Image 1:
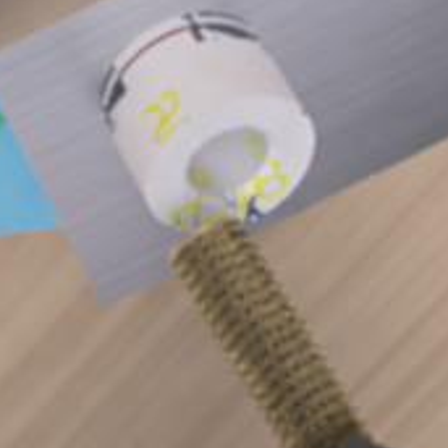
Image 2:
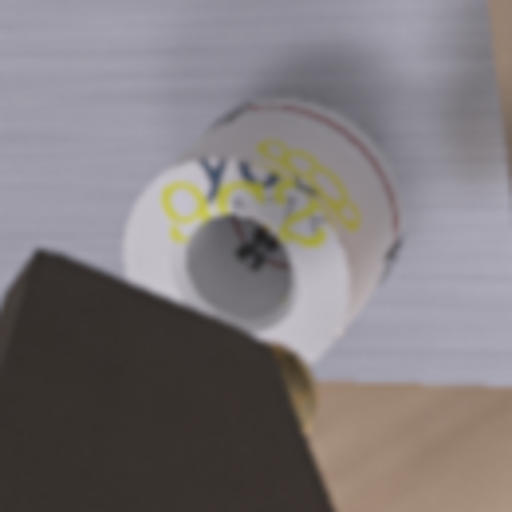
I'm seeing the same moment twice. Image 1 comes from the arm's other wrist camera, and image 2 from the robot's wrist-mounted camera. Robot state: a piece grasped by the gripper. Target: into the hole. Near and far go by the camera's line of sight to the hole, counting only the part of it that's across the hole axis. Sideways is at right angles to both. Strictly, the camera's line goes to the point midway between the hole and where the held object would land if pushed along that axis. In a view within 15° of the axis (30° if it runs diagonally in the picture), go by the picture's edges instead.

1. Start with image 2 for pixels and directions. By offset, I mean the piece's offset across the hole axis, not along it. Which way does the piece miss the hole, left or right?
right
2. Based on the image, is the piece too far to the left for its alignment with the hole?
No
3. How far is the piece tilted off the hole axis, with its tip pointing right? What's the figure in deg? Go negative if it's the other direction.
+18
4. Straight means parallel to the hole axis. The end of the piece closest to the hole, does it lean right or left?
It leans right.
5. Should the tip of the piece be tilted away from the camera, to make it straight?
No
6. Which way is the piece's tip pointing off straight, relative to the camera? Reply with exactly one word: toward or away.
away
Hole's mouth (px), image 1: (231, 166)
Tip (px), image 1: (203, 239)
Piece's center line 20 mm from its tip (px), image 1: (315, 421)
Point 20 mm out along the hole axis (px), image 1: (315, 312)
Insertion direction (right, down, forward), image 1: [-0.42, -0.76, 0.50]
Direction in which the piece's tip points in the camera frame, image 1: [-0.52, -0.84, 0.15]
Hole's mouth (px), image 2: (234, 271)
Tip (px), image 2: (270, 394)
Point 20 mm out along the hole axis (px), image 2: (126, 390)
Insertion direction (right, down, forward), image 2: [0.42, -0.41, 0.81]
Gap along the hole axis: 10.4 mm
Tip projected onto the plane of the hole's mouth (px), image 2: (321, 332)
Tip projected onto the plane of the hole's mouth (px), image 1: (161, 163)
